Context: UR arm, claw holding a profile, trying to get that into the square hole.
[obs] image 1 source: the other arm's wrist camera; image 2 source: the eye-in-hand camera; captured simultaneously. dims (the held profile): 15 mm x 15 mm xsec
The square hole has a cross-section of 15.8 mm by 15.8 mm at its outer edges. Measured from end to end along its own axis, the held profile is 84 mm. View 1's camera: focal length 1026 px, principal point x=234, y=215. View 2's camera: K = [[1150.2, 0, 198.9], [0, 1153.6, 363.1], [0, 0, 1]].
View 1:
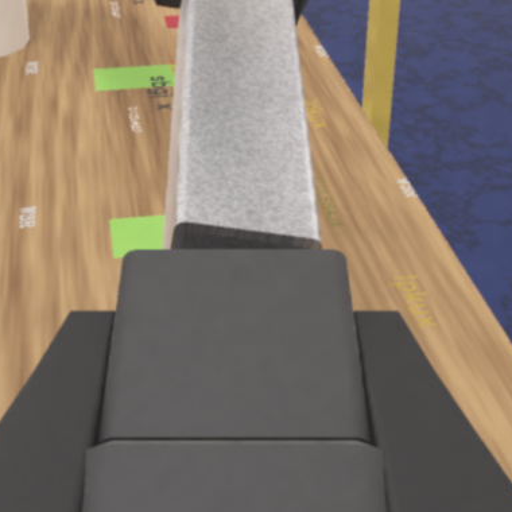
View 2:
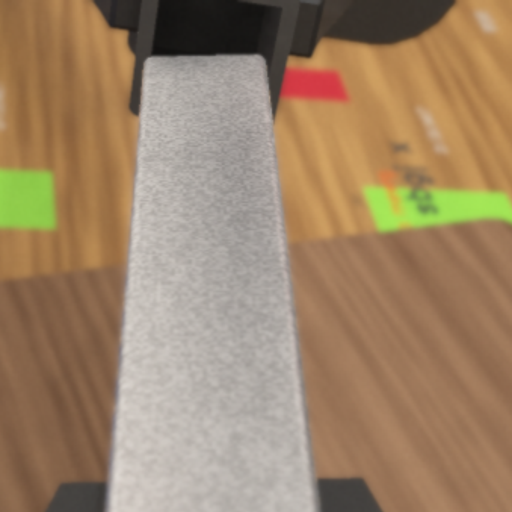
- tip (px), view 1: x=237, y=285
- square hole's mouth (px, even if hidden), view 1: x=234, y=330
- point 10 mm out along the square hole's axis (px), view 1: x=234, y=261
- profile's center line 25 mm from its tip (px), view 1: x=234, y=149
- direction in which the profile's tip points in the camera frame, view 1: [0.01, 0.61, -0.79]
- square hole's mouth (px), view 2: x=211, y=56
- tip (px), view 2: x=205, y=113
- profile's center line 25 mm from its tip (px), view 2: x=207, y=213
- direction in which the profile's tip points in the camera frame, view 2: [0.00, -0.61, 0.79]
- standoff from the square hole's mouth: 10.0 mm
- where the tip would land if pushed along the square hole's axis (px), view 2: x=205, y=80
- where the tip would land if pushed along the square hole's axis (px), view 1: x=237, y=355
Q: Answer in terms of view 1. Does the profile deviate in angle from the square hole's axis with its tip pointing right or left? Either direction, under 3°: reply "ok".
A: ok
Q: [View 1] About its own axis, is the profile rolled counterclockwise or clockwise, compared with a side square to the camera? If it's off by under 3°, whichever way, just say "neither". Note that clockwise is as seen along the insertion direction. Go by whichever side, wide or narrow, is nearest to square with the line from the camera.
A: counterclockwise
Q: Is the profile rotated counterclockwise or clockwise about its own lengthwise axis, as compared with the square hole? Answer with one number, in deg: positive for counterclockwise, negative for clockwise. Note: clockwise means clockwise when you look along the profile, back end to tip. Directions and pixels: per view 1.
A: 10
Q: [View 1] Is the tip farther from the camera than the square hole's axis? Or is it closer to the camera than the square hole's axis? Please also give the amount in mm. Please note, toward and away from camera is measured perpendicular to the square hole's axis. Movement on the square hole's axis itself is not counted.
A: 3.3 mm farther
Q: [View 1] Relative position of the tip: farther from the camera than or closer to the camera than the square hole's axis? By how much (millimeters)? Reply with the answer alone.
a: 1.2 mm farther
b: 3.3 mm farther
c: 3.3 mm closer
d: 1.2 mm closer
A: b
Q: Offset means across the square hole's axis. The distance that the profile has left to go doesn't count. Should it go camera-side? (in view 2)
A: Yes.
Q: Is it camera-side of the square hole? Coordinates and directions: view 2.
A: No.
